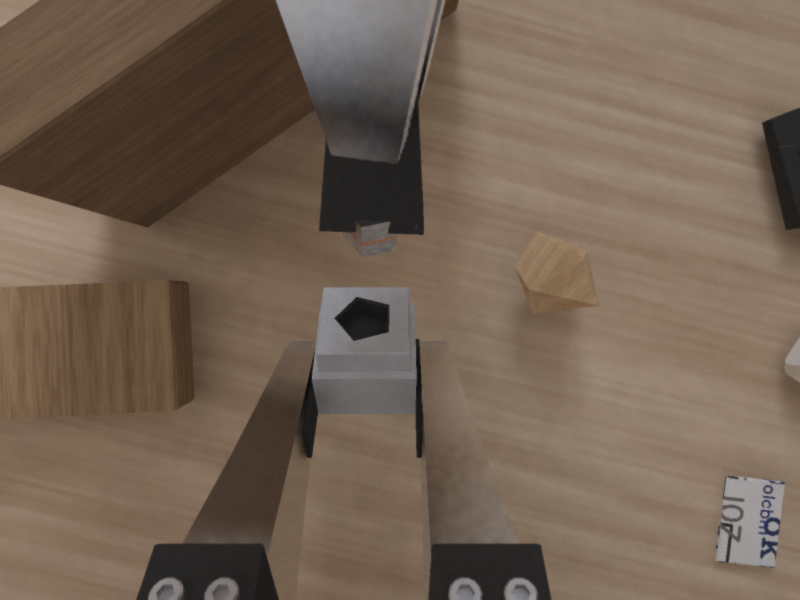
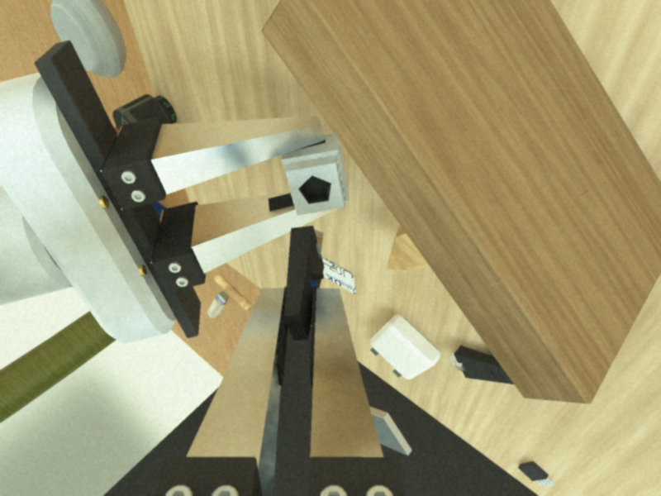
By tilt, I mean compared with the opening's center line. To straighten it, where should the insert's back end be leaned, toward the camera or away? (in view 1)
It should be leaned away from the camera.

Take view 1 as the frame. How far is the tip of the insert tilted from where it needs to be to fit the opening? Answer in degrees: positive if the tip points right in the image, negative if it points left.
-2°

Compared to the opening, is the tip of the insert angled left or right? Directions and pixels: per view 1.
Left.

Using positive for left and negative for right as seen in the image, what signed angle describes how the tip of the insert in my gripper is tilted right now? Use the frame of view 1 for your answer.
2°

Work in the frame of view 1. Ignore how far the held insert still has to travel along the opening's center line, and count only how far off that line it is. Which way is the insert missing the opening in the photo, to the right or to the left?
It's missing it to the right.

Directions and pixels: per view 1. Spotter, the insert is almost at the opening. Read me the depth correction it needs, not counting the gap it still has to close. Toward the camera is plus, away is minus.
-2 mm

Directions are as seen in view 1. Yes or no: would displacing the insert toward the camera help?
No

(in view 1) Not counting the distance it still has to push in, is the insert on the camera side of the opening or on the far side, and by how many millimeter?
On the camera side, 2 mm.
